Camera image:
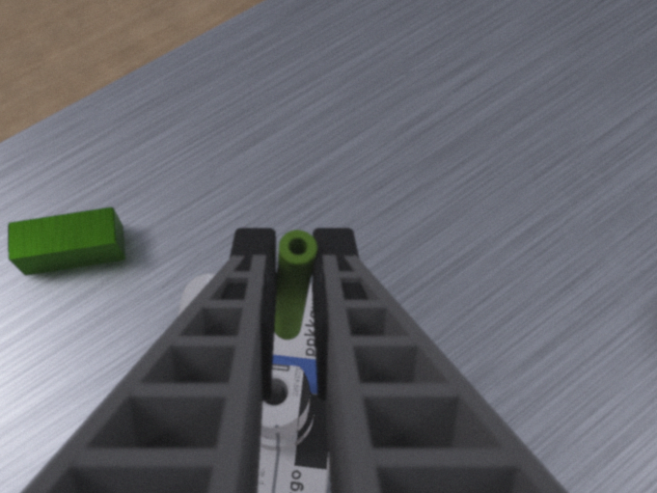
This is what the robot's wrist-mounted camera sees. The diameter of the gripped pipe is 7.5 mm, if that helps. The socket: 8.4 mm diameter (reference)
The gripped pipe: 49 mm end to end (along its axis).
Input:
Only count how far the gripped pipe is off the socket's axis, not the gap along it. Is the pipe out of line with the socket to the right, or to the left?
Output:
right
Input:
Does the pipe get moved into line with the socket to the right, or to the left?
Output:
left
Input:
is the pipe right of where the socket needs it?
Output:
yes
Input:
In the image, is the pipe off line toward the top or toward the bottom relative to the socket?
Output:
Toward the top
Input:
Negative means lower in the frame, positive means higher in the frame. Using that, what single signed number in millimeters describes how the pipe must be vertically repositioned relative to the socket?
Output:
-11 mm
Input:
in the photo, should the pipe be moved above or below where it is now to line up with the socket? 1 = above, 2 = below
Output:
2
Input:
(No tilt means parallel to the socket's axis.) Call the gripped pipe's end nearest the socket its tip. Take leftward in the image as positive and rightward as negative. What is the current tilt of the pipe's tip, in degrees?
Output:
3°
